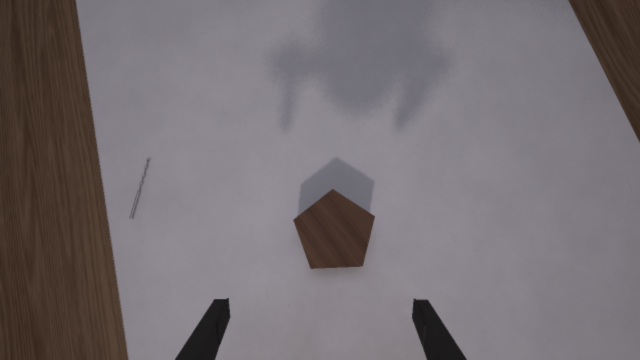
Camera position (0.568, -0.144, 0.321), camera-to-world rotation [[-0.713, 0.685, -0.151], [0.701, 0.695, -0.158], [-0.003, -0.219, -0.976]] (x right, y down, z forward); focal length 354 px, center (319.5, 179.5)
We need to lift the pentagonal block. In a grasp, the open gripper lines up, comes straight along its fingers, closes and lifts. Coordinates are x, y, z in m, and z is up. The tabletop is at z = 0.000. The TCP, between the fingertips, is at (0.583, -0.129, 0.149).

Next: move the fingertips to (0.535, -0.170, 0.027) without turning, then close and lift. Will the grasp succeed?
Yes.

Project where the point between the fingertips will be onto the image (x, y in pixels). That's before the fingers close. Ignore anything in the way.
(327, 209)

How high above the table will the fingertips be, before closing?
0.027 m
